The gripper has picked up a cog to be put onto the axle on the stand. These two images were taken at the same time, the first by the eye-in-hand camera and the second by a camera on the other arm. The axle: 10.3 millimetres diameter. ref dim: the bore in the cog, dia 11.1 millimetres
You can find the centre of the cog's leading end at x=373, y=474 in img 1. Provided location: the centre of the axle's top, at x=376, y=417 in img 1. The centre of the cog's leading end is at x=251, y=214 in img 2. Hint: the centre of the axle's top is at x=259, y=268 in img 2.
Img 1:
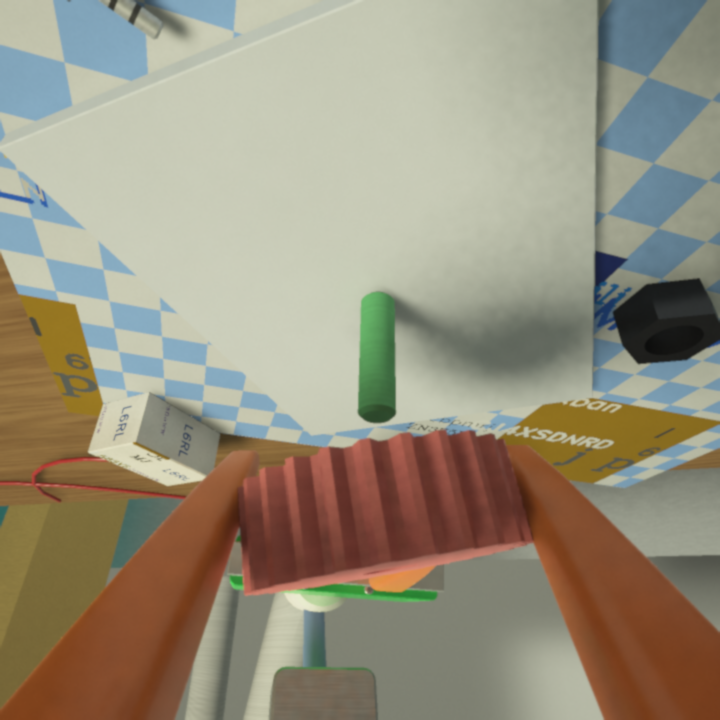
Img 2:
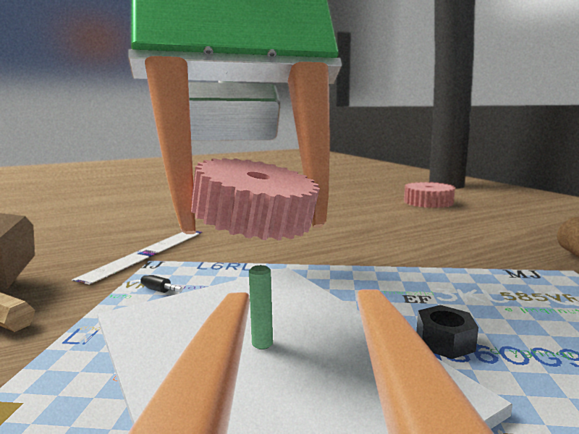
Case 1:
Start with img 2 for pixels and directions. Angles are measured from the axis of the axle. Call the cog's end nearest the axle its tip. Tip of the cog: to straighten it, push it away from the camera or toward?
Toward

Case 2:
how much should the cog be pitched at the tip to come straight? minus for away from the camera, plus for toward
+6.1°

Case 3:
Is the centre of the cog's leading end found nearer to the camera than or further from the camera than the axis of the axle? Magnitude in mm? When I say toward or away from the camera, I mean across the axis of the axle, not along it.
15.8 mm further

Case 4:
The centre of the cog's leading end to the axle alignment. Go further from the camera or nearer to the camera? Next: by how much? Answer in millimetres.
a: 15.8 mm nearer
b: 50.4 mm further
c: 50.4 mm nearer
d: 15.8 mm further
a

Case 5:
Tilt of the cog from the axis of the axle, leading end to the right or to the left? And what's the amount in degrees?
11.5° left

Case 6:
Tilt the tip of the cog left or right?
Right
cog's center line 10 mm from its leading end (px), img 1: x=381, y=521
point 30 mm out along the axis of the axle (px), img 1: x=376, y=533
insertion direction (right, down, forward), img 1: [0.02, -0.85, 0.53]
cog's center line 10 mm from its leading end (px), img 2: x=255, y=194
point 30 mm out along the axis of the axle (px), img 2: x=257, y=204
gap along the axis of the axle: 21.4 mm
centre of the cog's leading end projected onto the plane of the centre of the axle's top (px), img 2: x=253, y=256
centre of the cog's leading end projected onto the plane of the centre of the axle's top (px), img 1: x=374, y=387
